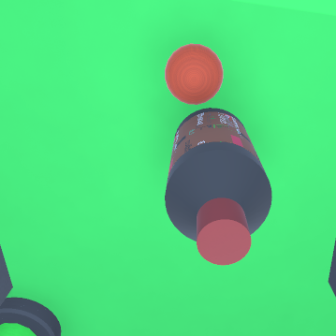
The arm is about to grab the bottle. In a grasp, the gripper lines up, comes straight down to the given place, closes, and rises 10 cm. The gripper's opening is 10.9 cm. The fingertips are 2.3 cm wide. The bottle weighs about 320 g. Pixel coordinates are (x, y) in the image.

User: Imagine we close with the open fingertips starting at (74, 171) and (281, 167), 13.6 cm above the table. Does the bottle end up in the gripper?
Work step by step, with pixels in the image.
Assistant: Way in: clear.
Between the pads: nothing. They close 0.7 cm to the side of it.
Answer: No.
